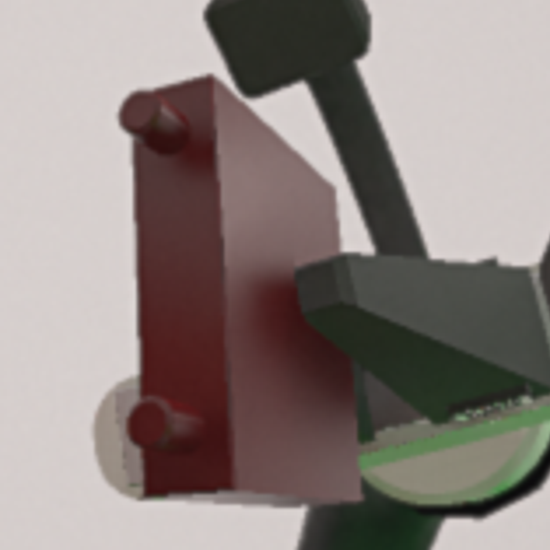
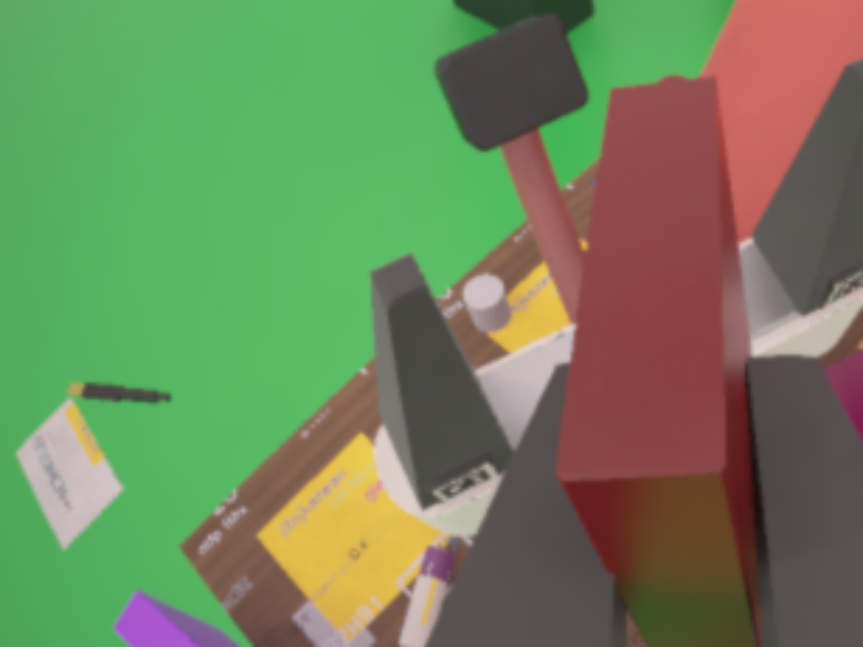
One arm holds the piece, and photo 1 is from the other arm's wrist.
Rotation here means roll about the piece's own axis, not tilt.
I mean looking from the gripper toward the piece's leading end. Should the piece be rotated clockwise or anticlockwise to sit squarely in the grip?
clockwise
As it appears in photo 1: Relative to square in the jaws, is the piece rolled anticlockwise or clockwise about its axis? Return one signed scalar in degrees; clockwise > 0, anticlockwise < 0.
7
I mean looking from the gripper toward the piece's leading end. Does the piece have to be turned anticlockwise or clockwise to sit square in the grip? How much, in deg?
clockwise, 7 degrees
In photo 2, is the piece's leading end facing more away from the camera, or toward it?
away
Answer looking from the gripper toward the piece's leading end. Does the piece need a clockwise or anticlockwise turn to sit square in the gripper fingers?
clockwise
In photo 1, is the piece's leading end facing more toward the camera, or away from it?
toward
